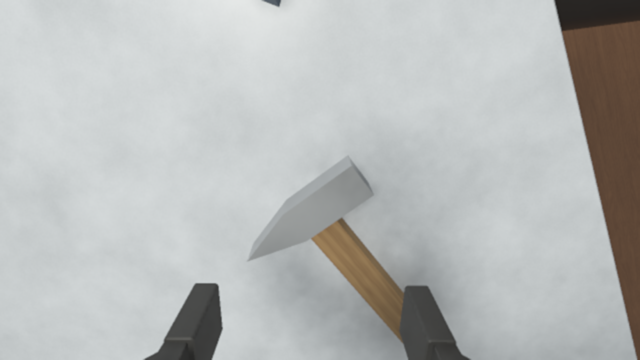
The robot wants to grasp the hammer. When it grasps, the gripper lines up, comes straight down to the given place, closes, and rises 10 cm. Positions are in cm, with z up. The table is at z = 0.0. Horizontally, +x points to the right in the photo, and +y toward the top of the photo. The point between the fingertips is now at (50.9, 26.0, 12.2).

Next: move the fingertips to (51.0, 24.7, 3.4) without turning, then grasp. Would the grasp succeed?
No

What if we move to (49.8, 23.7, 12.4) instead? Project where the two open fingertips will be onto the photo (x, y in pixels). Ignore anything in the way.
(199, 353) and (373, 355)

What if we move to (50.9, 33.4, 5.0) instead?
(243, 104) and (380, 107)
